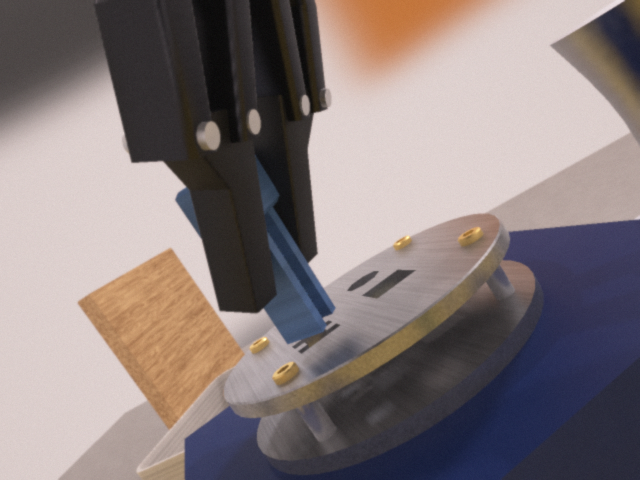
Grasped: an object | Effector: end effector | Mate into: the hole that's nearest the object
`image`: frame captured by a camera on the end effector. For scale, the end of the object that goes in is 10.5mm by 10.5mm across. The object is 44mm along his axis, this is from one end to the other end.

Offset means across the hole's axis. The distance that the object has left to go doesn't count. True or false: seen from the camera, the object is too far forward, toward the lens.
True

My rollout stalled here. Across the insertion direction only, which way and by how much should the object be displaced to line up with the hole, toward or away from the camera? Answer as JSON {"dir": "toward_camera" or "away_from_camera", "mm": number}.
{"dir": "away_from_camera", "mm": 5}

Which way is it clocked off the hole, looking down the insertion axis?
Clockwise

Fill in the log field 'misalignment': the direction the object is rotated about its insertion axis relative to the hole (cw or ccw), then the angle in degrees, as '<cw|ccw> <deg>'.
cw 41

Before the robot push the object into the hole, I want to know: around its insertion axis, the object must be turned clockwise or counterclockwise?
Counterclockwise

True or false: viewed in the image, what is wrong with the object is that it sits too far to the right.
True

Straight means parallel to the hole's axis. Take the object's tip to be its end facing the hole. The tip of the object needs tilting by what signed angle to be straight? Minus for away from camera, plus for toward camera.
+8°
